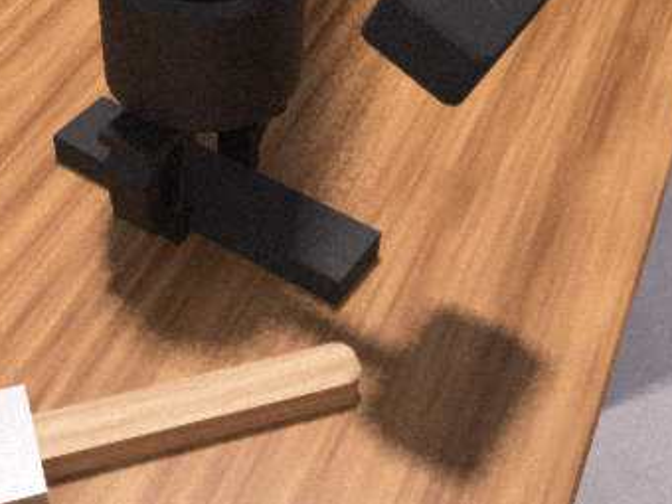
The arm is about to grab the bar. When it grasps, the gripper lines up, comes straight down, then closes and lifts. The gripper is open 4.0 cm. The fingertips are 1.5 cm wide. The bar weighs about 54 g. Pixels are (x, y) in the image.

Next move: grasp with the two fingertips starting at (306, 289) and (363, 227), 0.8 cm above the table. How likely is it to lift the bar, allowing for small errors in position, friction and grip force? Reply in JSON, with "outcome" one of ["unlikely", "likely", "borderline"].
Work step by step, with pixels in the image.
Way in: clear.
The fingers overlap it by 0.5 cm from their tips.
Width at the pads: 3.1 cm
Once gripped, the pads press on it head-on.
Weight: about 54 g
Center of mass: (211, 193), 6.0 cm horizontally from the middle of where it's gripped
The pads can hold that.
Answer: {"outcome": "likely"}
